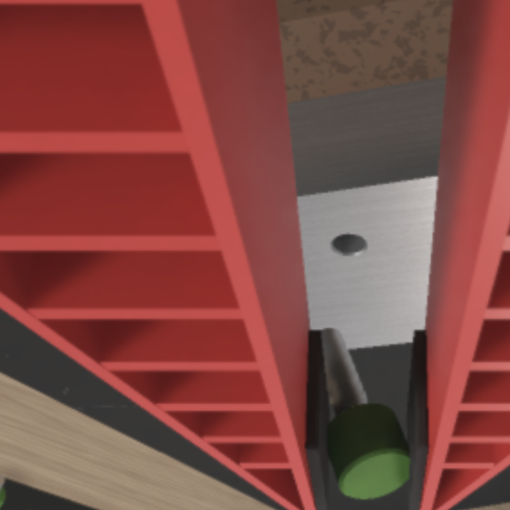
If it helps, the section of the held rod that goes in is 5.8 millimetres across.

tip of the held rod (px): [325, 340]
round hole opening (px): [349, 245]
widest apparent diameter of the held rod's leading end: 34 px
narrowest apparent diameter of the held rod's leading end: 23 px
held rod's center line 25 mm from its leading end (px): [369, 452]
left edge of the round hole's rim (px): [332, 244]
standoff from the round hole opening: 28.4 mm
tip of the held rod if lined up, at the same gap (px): [347, 374]
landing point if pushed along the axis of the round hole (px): [328, 204]

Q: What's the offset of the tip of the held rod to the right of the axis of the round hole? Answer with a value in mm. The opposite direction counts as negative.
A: -4.0

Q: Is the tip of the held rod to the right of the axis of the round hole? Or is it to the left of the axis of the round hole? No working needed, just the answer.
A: left

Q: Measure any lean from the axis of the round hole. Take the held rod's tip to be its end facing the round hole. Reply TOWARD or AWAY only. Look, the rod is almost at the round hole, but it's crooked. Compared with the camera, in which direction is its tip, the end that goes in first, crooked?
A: AWAY

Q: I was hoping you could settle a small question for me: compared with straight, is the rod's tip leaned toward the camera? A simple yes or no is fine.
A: No

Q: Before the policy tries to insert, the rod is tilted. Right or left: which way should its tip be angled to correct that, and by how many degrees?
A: Right, 17 degrees

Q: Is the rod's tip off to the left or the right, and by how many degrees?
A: The left, 17°

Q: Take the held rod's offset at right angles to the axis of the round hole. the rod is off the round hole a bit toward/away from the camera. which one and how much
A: toward, 12.4 mm

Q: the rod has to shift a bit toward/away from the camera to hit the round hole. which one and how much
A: away, 12.4 mm
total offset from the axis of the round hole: 13.0 mm
